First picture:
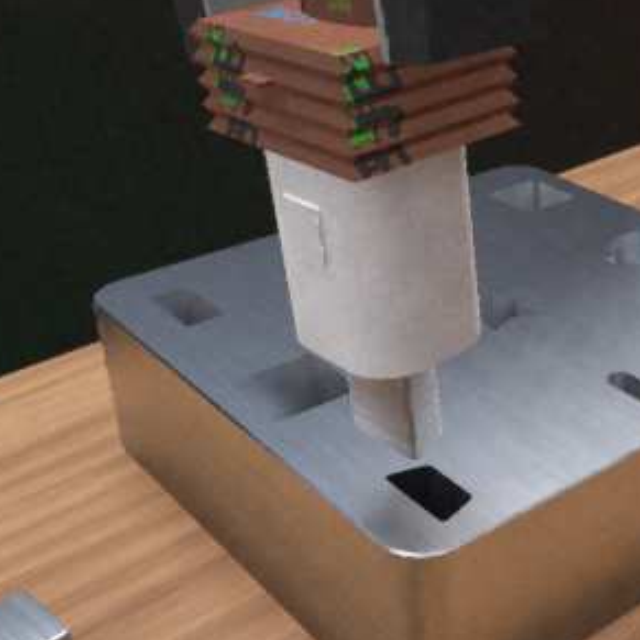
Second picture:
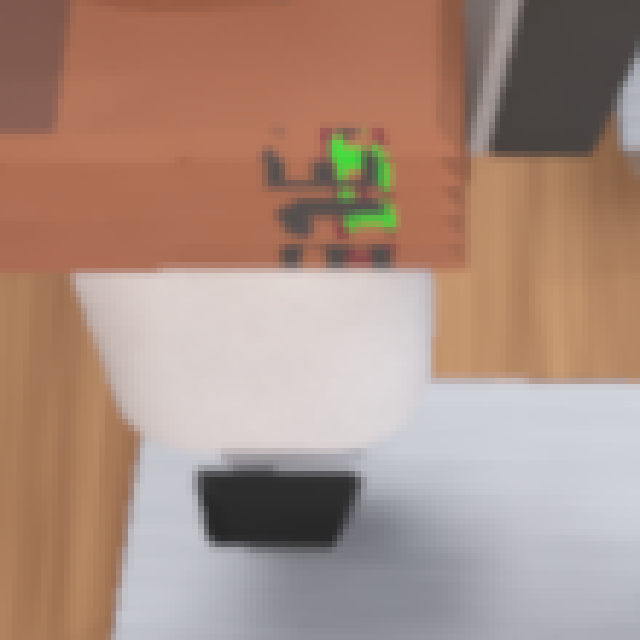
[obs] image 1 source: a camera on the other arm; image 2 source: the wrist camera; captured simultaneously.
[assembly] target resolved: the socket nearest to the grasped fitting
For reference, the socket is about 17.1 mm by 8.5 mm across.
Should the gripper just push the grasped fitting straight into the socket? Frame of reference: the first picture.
Not yet. Swing the grasped fitting's upper end 3° right, pivoting on its tip. Turn it 3° clockwise, as seen from its upper end. Shift the grasped fitting 4.5 mm right and 0.9 mm closer to the camera. Then push it straight in.
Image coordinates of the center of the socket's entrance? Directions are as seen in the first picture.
[431, 489]
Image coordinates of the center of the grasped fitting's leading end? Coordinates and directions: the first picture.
[402, 433]
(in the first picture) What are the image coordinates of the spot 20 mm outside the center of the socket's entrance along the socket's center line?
[427, 391]
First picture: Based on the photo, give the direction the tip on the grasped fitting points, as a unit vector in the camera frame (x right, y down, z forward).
[0.04, 0.88, 0.47]
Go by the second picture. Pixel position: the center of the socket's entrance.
[274, 509]
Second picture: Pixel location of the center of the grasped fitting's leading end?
[293, 432]
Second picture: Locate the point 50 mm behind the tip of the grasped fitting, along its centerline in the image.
[229, 132]
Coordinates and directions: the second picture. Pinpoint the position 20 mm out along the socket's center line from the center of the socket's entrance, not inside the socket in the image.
[240, 422]
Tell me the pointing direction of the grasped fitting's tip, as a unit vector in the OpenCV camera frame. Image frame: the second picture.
[0.14, 0.48, 0.87]
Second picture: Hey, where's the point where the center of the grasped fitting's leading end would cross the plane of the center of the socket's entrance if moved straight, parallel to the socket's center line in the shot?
[310, 480]
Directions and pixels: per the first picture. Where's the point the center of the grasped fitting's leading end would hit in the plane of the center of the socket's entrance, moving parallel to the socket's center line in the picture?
[405, 488]
